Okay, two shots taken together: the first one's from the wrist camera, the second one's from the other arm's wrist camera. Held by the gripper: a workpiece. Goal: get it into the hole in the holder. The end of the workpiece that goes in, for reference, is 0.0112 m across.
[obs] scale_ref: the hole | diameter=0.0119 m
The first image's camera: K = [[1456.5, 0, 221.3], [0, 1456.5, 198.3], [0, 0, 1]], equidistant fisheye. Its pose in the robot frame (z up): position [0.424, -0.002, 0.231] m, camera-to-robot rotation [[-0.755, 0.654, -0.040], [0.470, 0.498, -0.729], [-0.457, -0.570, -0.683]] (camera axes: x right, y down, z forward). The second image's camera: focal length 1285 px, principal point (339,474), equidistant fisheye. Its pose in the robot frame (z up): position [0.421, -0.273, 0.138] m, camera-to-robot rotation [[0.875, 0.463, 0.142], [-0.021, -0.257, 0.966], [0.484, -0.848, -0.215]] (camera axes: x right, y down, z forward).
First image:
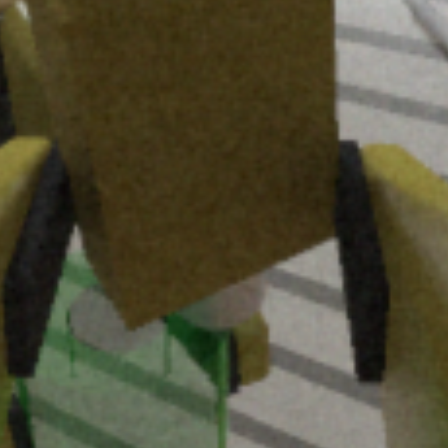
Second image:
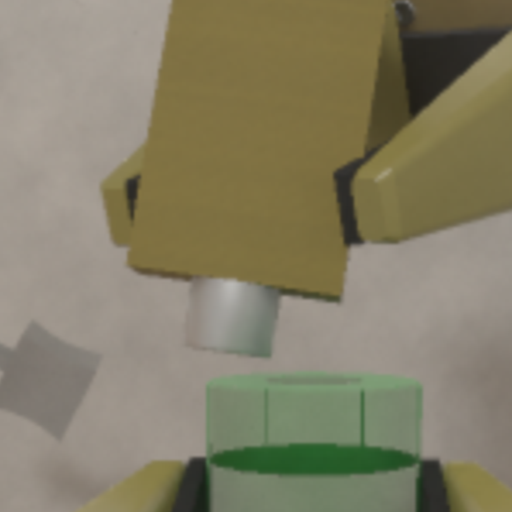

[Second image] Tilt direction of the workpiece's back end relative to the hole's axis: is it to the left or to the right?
Right

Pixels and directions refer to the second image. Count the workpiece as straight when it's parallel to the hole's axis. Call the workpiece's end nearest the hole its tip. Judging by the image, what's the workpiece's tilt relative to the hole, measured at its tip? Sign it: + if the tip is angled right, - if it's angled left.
-9°

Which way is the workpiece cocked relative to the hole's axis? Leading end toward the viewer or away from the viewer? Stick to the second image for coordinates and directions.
Toward

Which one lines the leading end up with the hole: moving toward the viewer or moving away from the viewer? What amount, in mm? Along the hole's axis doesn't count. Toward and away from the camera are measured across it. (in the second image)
Toward, 5.0 mm
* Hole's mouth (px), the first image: (117,315)
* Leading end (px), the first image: (218,291)
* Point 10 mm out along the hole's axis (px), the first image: (113,252)
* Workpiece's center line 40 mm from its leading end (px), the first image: (185,38)
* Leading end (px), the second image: (226,352)
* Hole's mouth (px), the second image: (314,380)
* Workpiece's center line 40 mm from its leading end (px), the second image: (277,37)
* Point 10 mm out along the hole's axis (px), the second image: (314,296)
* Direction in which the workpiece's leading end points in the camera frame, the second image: [-0.15, 0.99, 0.05]
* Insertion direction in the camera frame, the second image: [-0.01, 0.99, 0.16]
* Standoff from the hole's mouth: 3.0 mm
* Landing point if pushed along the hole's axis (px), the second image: (226,377)
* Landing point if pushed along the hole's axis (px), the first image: (218,310)
